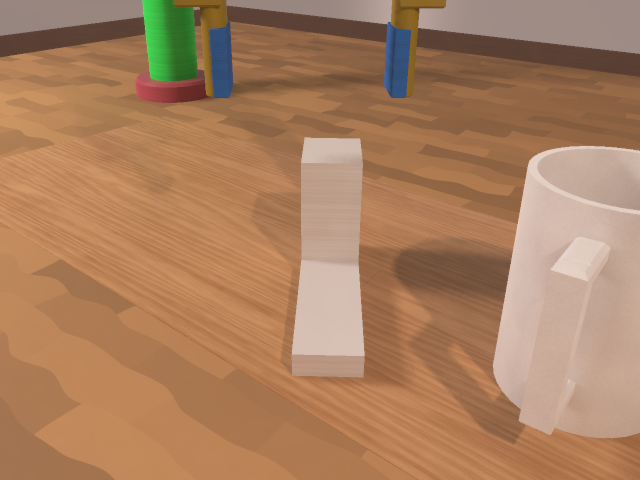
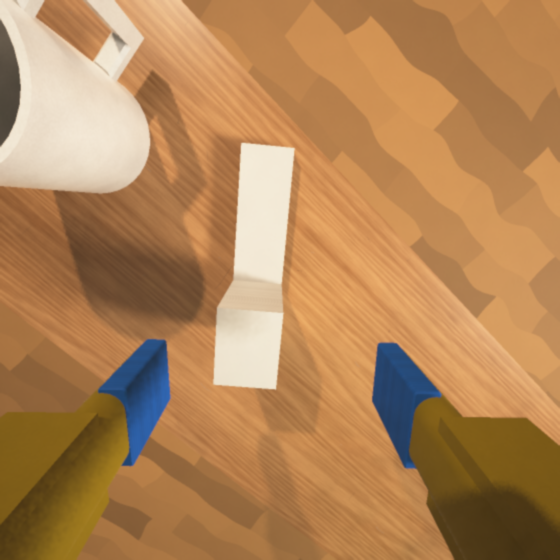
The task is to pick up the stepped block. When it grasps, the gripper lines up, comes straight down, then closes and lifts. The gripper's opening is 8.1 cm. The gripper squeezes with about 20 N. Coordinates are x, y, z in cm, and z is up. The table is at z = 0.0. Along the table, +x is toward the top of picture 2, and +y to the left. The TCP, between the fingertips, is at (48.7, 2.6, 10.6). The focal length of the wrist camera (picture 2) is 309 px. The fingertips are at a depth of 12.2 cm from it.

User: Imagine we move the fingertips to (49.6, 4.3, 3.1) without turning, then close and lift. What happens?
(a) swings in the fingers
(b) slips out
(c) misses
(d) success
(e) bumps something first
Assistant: d

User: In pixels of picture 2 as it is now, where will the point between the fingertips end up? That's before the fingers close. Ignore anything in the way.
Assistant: (245, 297)

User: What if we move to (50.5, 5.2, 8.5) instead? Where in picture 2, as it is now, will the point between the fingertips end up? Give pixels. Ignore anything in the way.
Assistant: (213, 310)

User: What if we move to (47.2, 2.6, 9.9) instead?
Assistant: (272, 395)

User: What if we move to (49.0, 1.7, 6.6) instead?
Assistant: (289, 325)

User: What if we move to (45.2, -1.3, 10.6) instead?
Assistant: (363, 445)
